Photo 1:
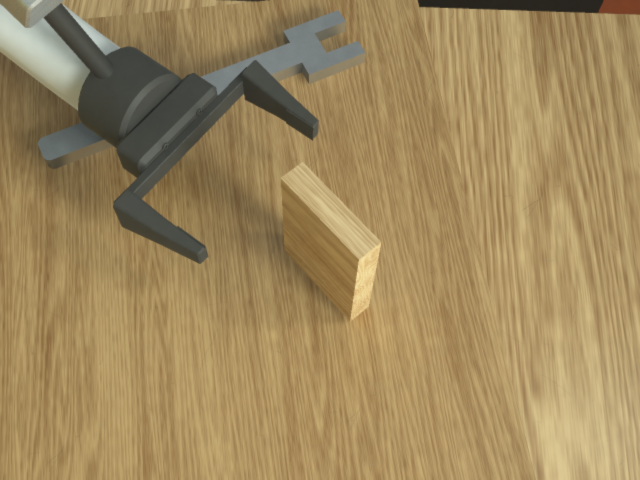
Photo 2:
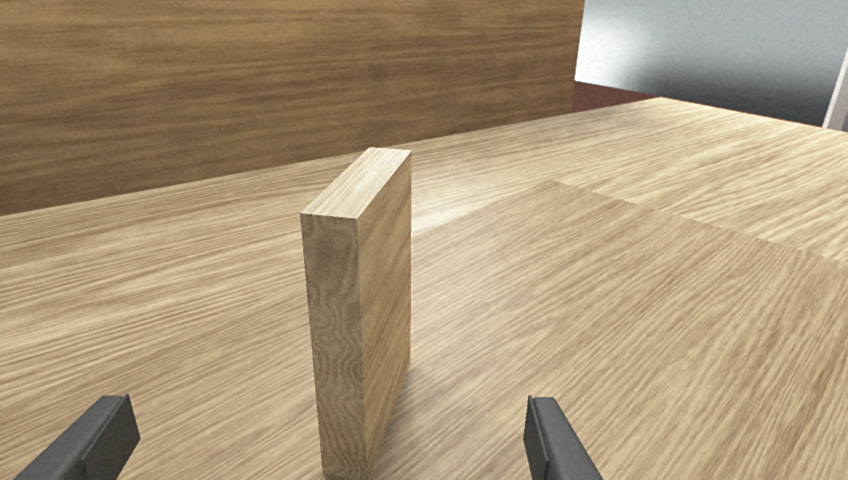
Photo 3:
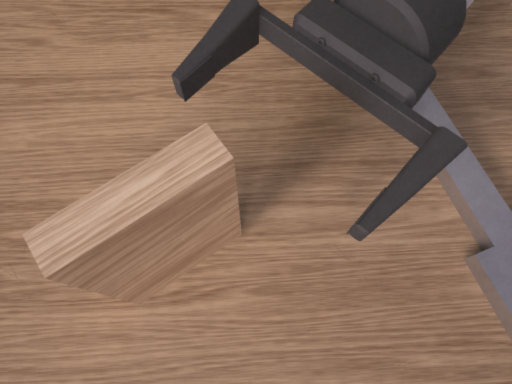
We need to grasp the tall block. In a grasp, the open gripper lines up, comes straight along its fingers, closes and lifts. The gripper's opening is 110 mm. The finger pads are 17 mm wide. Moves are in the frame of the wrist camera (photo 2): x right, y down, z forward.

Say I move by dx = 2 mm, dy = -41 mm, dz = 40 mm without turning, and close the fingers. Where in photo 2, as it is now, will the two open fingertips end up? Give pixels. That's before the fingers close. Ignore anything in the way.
(198, 264) and (509, 267)

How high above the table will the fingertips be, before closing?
71 mm

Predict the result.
It's held firmly, and lifts cleanly.

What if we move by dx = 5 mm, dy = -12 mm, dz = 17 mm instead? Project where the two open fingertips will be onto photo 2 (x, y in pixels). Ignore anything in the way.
(178, 362) and (530, 363)

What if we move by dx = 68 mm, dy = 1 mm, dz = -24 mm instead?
(366, 451) and (824, 452)
